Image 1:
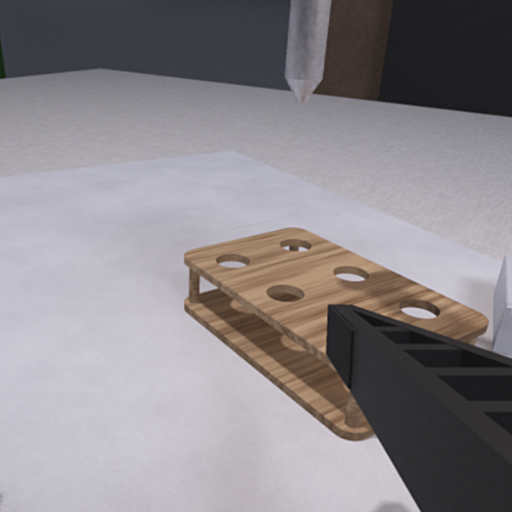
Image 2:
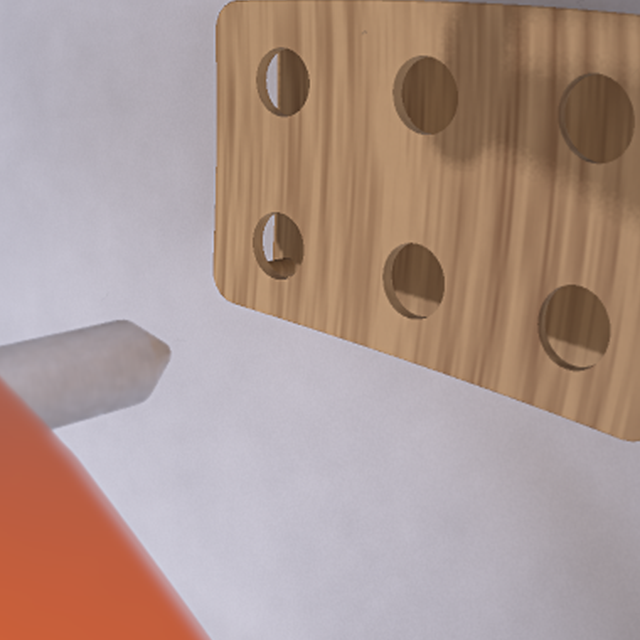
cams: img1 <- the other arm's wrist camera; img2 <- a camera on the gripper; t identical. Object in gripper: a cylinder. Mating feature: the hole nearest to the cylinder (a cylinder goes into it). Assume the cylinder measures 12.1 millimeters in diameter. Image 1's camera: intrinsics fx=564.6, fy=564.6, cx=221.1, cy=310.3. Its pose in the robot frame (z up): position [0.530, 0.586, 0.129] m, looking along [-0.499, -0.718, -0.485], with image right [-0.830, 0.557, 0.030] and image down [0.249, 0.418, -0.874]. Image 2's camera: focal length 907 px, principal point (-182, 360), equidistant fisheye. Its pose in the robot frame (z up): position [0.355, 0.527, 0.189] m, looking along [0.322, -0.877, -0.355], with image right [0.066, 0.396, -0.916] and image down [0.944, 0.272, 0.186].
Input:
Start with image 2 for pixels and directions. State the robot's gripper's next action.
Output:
It's lined up and straight, so push it straight in.
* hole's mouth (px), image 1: (285, 293)
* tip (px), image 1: (301, 101)
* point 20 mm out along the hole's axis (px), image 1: (289, 245)
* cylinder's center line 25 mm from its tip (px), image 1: (309, 16)
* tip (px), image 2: (163, 352)
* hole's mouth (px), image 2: (413, 281)
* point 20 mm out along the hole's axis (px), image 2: (360, 295)
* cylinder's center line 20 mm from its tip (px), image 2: (56, 380)
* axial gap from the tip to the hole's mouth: 71.7 mm
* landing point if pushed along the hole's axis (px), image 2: (412, 286)
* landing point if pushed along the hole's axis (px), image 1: (283, 293)
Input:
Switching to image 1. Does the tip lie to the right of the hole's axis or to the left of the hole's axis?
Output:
left
